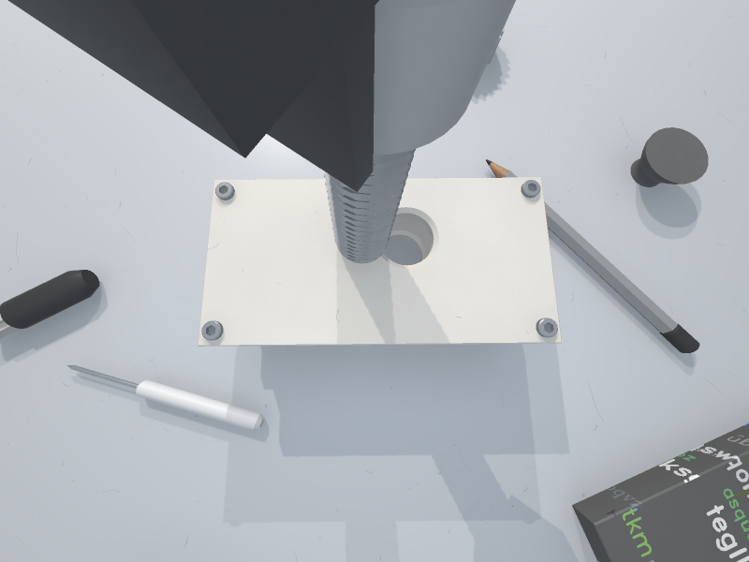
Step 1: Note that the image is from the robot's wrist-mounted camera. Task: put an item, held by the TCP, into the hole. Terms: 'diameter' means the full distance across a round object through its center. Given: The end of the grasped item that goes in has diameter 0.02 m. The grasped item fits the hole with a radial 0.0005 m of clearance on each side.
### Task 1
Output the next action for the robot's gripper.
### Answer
Swing the item's tail end 2° left and 5° towards the camera, pivoting on its lower end. Move the item 16.6 mm right and 4.0 mm away from the camera. Then push it straight in.
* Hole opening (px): (406, 237)
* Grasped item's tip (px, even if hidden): (361, 239)
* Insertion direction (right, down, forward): [0.00, 0.18, 0.98]
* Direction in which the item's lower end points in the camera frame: [-0.05, 0.26, 0.97]
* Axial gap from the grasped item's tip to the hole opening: 2.4 mm
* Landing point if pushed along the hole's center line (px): (362, 241)
